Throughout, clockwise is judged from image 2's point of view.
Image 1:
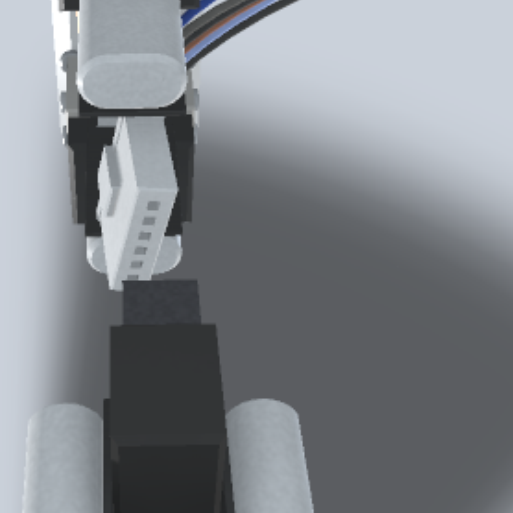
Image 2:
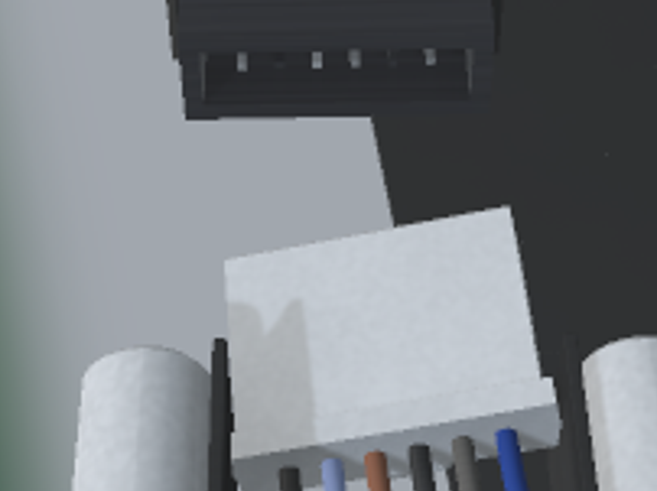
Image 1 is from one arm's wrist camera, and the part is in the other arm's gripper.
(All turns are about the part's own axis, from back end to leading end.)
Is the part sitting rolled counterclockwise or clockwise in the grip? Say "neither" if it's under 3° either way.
Counterclockwise
